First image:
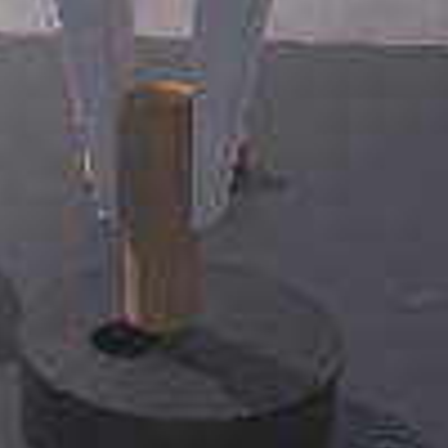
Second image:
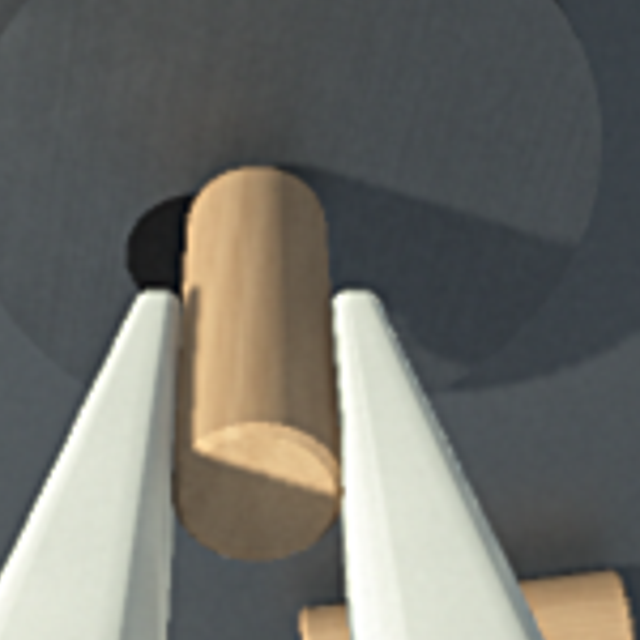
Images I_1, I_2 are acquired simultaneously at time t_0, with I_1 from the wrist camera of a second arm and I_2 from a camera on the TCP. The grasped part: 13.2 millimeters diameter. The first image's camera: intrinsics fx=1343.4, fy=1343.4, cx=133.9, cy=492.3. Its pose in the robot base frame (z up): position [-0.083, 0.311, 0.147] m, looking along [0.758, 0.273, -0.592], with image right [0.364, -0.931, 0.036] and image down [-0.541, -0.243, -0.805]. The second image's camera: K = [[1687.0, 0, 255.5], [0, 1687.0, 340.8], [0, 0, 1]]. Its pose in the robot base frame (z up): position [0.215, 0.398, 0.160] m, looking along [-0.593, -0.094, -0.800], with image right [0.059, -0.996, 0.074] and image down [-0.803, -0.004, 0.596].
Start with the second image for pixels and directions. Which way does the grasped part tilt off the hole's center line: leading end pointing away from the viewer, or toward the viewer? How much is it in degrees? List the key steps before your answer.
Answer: If it were straight, the grasped part would be seen about 33° from end-on
It's seen about 29° from end-on
Its tail end leans 33 - 29 = 4° toward the viewer, so its leading end points away from the viewer
So: Away, 4°

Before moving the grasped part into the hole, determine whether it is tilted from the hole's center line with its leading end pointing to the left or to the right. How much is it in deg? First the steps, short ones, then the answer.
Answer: Leading end at [257, 225]
30 mm back along its center line: [257, 404]
If it were straight, that would be at [284, 423]
The difference has a component of 24.8 px to the left
At about 12.27 px/mm, that's 24.8 / 12.27 = 2.0 mm
Its tail end leans asin(2.0 / 30) = 4° that way, so its leading end points to the right
So: Right, 4°

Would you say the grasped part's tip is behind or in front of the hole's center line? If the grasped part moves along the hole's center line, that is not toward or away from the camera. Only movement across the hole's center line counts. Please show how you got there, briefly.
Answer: The second image: leading end at [257, 225], hole at [196, 254]
The first image: leading end at [163, 320], hole at [125, 339]
Let g be the gap along the axis, d the offset away from the second image's camera, and s the offset to the right in the second image
s ≈ 6.2 mm
In the second image it looks -2.3 mm out along the axis: 0.56 g + 0.83 d - 0.03 s = -2.3
In the first image it looks 3.8 mm out along the axis: 0.87 g - 0.49 d - 0.11 s = 3.8
Solving: g = 2.7 mm, d = -4.4 mm
So: In front

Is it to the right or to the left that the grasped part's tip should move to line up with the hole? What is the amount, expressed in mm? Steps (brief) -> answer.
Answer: Leading end at [257, 225], hole at [196, 254]
Gap along the axis ≈ 2.8 mm
Pushed straight in, it lands at [255, 210]
Its miss has a component of 63.3 px to the right
Scale that way ≈ 10.19 px/mm
Offset = 63.3 / 10.19 = 6.2 mm
So: Left, 6.2 mm
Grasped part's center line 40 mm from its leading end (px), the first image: [163, 106]
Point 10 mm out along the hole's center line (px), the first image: [127, 291]
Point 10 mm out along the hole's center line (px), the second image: [200, 312]
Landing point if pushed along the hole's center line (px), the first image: [163, 333]
